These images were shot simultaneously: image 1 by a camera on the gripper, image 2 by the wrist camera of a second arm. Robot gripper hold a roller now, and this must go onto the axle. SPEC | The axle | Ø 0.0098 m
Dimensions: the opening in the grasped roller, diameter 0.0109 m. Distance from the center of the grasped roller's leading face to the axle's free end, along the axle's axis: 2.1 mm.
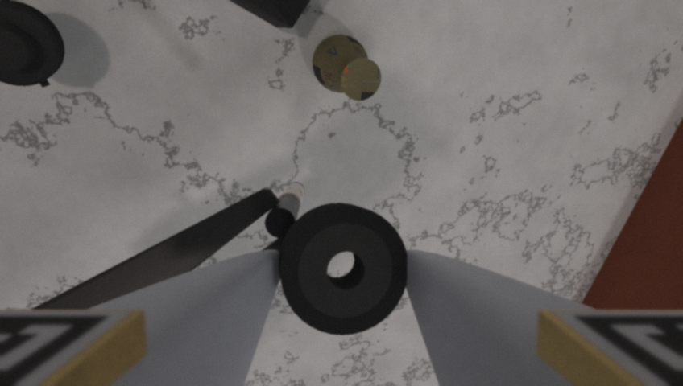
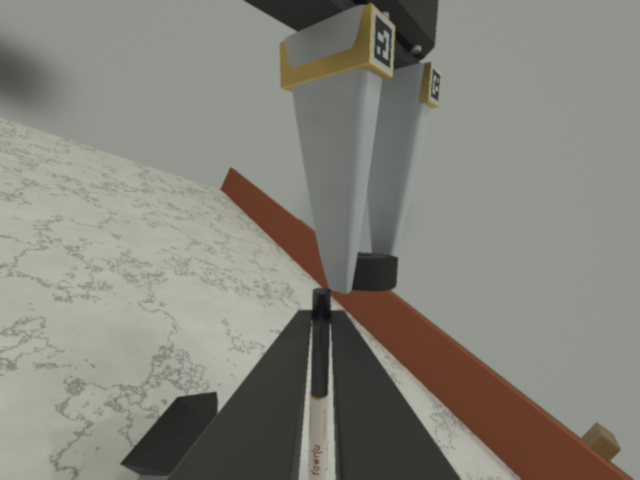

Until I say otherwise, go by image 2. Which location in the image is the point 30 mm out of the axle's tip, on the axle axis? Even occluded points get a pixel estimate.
(323, 232)
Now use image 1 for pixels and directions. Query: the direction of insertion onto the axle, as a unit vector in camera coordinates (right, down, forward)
[-0.07, -0.08, 0.99]
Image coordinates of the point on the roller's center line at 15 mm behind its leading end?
(346, 270)
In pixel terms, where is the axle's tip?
(280, 223)
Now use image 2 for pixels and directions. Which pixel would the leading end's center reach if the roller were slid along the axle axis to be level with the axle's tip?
(360, 287)
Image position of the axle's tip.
(321, 290)
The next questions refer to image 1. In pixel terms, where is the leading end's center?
(337, 260)
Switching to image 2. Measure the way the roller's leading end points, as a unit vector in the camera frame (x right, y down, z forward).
[-0.05, 1.00, 0.04]
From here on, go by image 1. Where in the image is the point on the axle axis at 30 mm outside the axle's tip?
(271, 240)
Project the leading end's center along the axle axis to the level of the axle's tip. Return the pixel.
(336, 258)
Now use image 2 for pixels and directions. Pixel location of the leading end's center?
(360, 283)
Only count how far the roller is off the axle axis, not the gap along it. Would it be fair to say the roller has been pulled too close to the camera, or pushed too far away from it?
pushed
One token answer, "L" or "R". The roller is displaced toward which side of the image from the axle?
R
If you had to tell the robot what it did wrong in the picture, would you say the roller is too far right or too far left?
I'd say it's too far right.
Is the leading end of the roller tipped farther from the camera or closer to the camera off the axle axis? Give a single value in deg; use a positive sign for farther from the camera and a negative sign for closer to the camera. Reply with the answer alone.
-6
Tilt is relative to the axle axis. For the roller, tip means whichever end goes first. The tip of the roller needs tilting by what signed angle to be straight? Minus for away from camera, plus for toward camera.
-6°
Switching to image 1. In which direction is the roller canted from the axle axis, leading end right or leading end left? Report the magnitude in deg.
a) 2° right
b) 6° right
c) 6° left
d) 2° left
c
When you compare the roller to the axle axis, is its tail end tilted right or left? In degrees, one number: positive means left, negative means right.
-6
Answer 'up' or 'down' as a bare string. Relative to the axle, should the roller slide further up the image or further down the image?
up
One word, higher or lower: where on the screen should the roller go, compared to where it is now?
higher
